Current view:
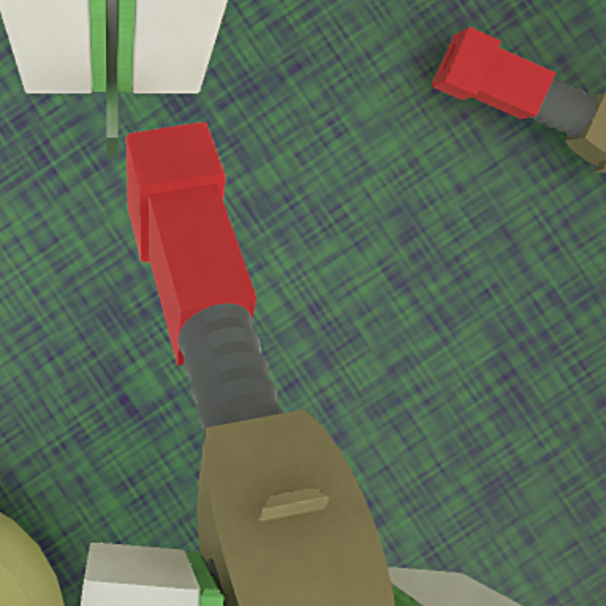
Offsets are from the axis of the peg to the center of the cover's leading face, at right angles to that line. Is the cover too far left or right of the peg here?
right

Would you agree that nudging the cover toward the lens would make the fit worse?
Yes

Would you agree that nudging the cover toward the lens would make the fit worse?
Yes

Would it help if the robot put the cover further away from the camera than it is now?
Yes

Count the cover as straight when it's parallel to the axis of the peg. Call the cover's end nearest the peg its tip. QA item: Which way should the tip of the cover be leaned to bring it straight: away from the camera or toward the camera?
The tip should be leaned 19° toward the camera.

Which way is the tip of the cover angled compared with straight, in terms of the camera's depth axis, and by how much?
Away from the camera, 19°

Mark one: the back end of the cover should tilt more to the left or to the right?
left

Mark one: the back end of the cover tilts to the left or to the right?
right

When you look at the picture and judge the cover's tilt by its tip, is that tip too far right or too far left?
The tip is too far left.
